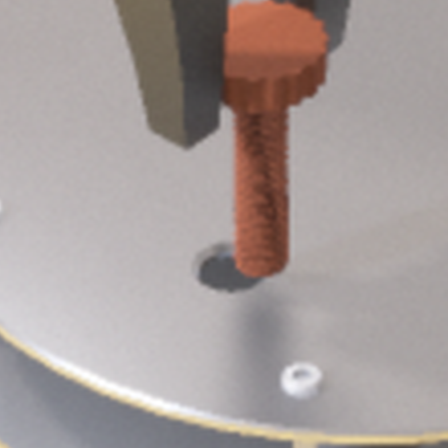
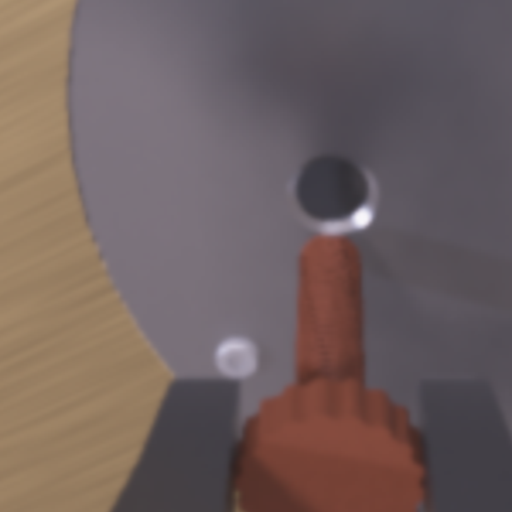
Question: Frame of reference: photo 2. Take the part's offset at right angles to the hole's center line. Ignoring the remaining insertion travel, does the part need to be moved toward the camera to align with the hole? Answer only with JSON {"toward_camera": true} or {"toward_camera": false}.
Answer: {"toward_camera": true}
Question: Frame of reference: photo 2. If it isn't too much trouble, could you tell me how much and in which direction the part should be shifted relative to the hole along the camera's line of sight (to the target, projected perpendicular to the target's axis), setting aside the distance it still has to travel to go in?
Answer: 4.8 mm toward the camera
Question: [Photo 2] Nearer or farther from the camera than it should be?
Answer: farther
